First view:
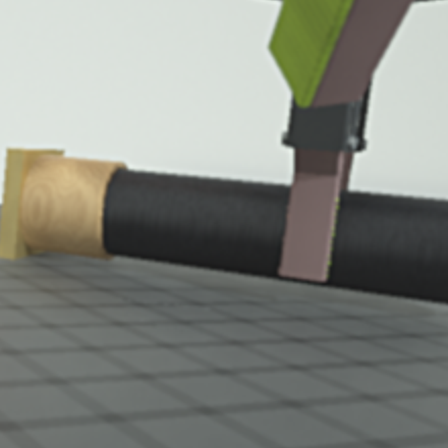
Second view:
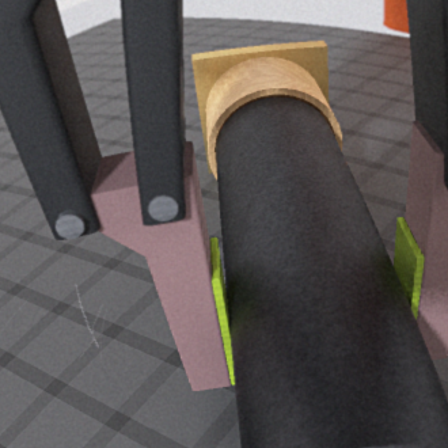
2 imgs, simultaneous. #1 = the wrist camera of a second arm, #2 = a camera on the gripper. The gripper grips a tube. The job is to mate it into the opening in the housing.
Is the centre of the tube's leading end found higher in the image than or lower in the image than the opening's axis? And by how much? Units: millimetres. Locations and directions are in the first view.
Lower, 0.3 mm
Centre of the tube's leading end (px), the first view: [116, 212]
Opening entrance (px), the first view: [116, 211]
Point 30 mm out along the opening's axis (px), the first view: [190, 220]
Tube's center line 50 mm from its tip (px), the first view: [243, 227]
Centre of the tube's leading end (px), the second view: [275, 150]
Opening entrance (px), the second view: [275, 149]
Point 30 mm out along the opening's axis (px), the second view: [288, 197]
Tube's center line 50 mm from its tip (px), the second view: [298, 240]
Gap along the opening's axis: 0.2 mm
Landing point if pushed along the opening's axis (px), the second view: [275, 150]
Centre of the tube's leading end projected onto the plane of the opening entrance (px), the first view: [115, 212]
